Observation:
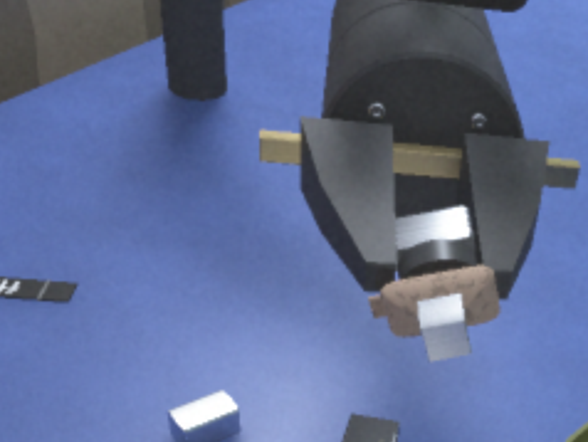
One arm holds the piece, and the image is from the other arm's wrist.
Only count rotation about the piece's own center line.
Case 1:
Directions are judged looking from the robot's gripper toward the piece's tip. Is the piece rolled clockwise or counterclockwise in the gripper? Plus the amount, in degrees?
clockwise, 17°
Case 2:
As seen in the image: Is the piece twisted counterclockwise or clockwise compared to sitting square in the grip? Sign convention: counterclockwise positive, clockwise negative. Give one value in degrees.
17
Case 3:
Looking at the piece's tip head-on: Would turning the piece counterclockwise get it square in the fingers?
no
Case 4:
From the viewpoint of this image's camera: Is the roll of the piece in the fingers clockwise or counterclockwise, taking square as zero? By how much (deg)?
counterclockwise, 17°
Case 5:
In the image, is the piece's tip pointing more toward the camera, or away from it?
toward
